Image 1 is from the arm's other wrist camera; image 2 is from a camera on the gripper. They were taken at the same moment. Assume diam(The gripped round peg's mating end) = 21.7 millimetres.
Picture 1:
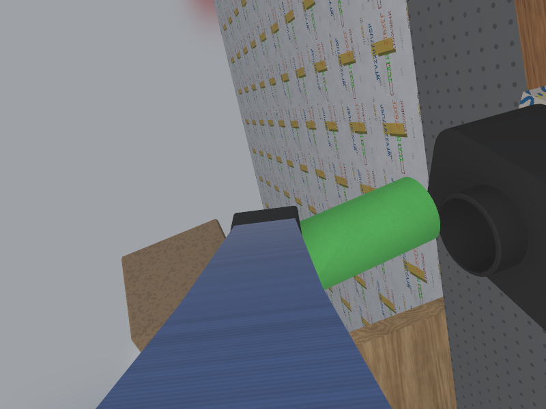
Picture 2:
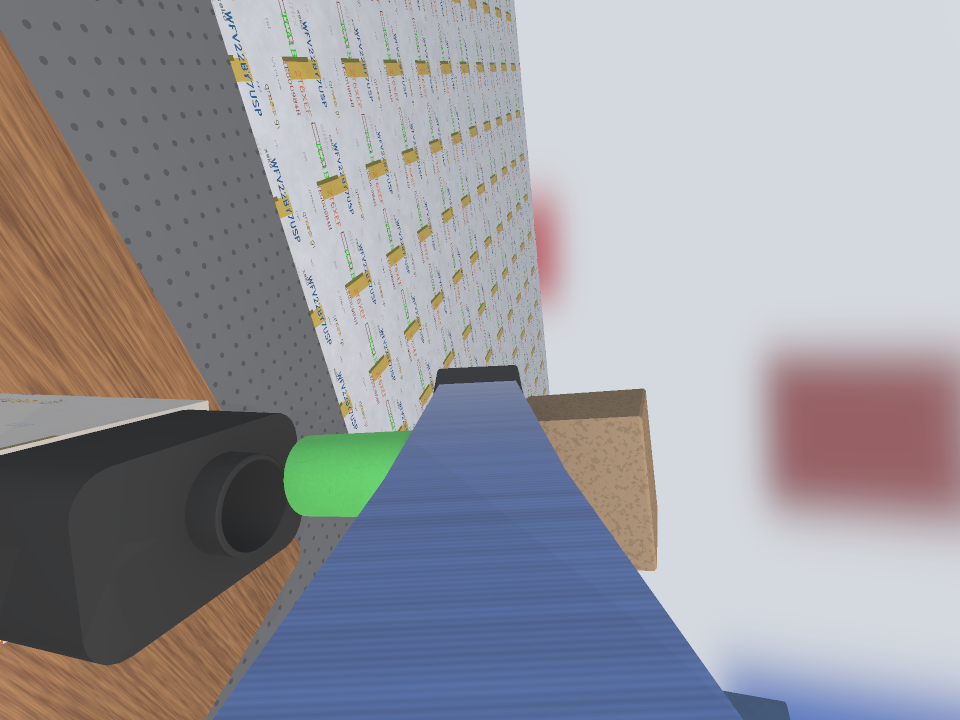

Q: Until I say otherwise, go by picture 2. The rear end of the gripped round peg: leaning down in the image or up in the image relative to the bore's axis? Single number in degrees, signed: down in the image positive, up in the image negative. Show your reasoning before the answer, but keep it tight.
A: Leading end at x=311, y=475
50 mm back along its center line: x=482, y=472
If it were straight, that would be at x=485, y=489
The difference has a component of 16.1 px up in the image
At about 4.21 px/mm, that's 16.1 / 4.21 = 3.8 mm
Its rear end leans asin(3.8 / 50) = 4° that way, so its leading end points down in the image
Answer: -4
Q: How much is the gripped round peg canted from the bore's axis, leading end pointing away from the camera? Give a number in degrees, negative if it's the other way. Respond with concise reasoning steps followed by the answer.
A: If it were straight, the gripped round peg would be seen about 56° from end-on
It's seen about 52° from end-on
Its rear end leans 56 - 52 = 4° towards the camera, so its leading end points away from the camera
Answer: +4
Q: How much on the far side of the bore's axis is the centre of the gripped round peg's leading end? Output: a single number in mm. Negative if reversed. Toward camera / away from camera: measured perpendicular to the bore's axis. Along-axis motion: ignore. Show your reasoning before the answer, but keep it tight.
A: Picture 2: leading end at x=311, y=475, bore at x=256, y=504
Picture 1: leading end at x=417, y=208, bore at x=465, y=235
Let g be the gap along the axis, d the offset away from picture 2's camera, and s the offset downward in picture 2
s ≈ -8.6 mm
In picture 2 it looks 12.1 mm out along the axis: 0.78 g + 0.63 d + 0.02 s = 12.1
In picture 1 it looks -12.7 mm across the axis (down is positive): -0.96 d - 0.27 s = -12.7
Solving: g = 3.1 mm, d = 15.6 mm
Answer: +15.6
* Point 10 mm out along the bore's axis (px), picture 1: x=435, y=245
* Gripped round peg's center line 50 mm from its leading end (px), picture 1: x=273, y=272
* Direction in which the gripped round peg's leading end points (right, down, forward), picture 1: [0.91, -0.37, 0.17]
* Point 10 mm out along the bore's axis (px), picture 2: x=291, y=508
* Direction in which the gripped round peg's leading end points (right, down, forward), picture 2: [-0.94, 0.09, 0.34]
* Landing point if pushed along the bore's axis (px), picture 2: x=301, y=474
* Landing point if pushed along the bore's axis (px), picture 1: x=425, y=205
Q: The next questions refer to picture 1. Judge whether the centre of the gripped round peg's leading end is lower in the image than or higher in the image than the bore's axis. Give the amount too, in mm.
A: Higher, 12.0 mm
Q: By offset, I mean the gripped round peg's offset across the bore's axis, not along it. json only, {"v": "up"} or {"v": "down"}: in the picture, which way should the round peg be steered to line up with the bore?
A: {"v": "down"}
